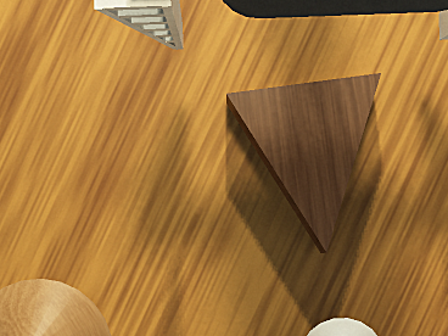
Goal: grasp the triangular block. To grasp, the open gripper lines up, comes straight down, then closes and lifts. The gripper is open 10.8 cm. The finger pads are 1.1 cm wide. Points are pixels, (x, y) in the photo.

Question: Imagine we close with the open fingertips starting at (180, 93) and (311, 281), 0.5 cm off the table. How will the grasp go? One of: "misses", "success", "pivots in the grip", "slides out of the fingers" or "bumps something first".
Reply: misses
